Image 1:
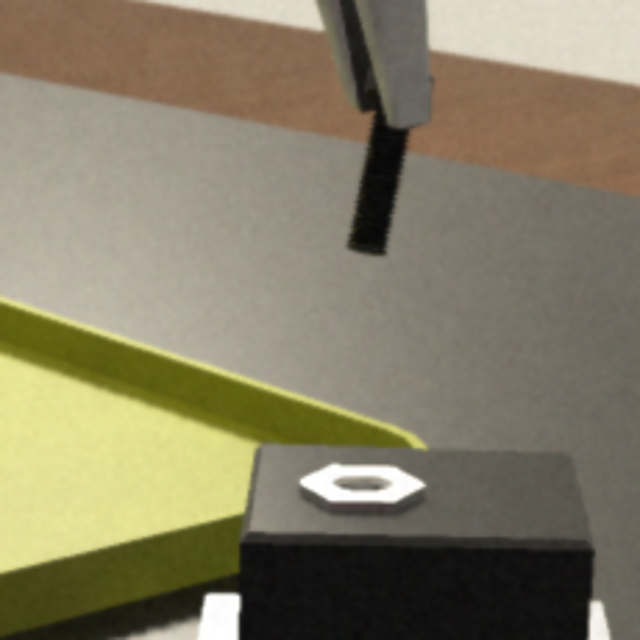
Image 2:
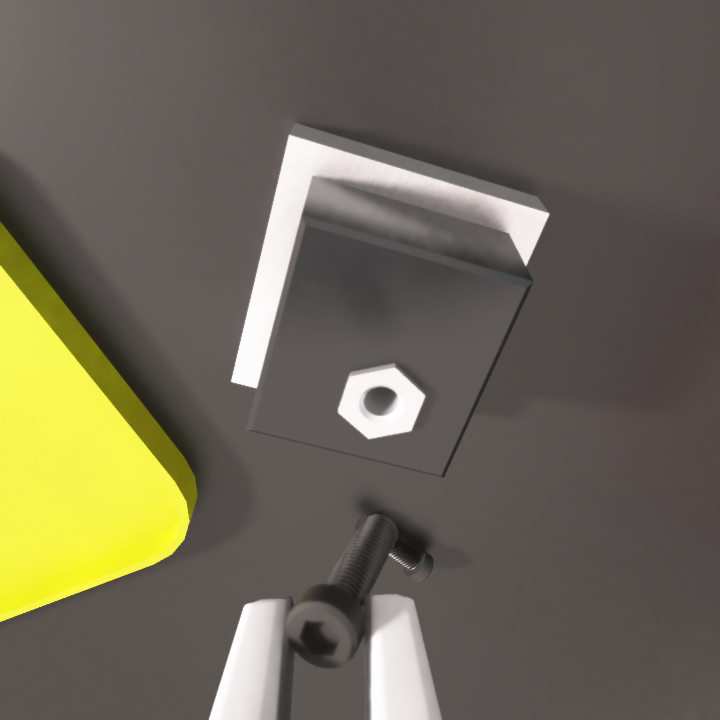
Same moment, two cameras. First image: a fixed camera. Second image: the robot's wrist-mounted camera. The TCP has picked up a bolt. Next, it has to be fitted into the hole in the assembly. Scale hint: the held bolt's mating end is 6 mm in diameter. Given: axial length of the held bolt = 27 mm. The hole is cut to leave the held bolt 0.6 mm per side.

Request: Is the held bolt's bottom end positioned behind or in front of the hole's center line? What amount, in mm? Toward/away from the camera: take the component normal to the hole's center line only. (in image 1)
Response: 0.3 mm behind
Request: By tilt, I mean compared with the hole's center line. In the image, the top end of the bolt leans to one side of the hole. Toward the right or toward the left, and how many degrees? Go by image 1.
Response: Toward the right, 8.5°
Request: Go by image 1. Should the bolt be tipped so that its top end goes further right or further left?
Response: left
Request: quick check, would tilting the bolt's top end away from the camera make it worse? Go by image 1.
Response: yes
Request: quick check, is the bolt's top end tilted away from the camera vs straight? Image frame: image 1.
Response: yes
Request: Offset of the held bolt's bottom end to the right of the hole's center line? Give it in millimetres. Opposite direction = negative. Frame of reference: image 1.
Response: -1.0
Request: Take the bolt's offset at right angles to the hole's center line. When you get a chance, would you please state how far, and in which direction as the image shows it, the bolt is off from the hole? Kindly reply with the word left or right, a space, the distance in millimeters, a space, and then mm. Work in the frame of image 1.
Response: left 1.0 mm
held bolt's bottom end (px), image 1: (366, 251)
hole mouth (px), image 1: (362, 483)
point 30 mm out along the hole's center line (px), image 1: (372, 280)
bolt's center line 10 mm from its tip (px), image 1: (379, 183)
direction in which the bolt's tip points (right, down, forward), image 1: [-0.16, 0.97, -0.17]
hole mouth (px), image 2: (381, 404)
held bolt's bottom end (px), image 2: (380, 530)
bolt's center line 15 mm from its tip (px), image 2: (350, 583)
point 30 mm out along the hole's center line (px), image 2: (383, 508)
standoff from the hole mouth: 34.1 mm
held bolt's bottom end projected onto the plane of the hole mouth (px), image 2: (378, 408)
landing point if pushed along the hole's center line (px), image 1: (355, 482)
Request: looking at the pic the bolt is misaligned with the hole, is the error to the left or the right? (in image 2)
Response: to the left
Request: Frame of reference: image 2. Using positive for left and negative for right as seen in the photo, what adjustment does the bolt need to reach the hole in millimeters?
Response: -0.7 mm
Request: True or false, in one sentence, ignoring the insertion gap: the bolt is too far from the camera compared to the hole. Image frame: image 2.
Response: True, it is too far from the camera.
